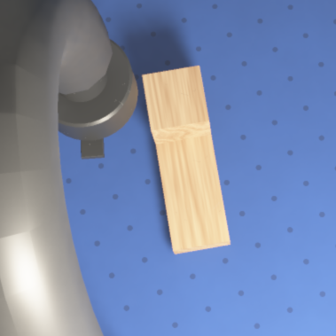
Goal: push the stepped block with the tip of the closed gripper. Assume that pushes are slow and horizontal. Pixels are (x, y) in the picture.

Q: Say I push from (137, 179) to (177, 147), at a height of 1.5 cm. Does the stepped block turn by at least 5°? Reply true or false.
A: false
